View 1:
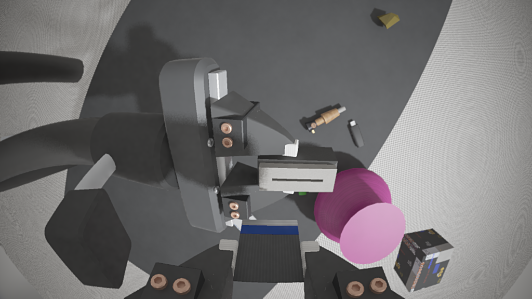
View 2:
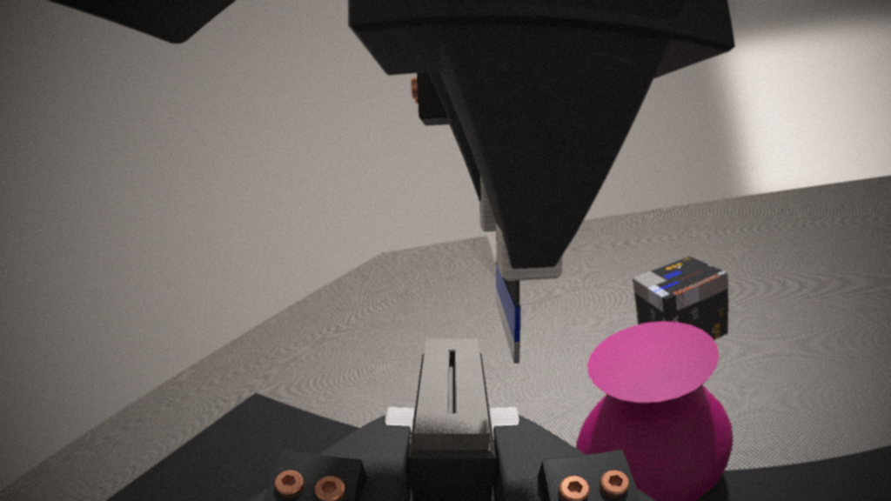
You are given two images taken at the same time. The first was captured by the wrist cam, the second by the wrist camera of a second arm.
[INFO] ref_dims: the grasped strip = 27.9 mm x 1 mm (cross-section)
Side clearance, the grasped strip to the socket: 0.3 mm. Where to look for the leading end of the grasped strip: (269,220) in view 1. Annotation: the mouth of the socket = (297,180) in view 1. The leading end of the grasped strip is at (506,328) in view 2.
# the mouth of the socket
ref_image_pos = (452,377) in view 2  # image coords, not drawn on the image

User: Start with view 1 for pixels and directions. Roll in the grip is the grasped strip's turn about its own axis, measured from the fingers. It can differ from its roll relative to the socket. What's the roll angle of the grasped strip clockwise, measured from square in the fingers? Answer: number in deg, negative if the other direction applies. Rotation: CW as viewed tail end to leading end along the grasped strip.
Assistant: 0
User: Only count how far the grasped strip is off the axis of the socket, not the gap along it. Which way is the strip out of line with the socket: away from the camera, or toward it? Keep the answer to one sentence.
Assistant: It is out of line away from the camera.
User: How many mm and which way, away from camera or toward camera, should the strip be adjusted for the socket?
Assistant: 9.8 mm toward the camera.
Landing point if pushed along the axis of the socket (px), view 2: (499,412)
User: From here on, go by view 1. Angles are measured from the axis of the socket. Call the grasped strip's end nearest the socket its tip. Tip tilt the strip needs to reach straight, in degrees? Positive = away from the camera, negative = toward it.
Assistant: -2°
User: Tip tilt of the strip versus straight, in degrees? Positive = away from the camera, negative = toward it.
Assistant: +2°
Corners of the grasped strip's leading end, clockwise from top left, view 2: (496,303), (500,303), (519,362), (513,363)
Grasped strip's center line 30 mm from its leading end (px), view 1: (268,269)
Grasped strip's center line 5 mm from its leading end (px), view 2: (506,304)
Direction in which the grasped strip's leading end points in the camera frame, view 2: [0.04, 0.97, 0.23]
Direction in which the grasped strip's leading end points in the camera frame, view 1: [0.01, -0.43, 0.90]
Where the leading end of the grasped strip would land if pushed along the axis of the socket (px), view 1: (271,194)
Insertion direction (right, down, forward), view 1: [0.04, -0.47, 0.88]
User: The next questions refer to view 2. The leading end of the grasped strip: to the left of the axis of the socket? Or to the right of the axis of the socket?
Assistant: Right
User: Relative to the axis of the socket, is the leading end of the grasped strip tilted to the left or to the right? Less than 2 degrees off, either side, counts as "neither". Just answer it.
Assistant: Right
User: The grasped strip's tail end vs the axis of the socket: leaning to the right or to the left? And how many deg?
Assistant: Left, 3 degrees
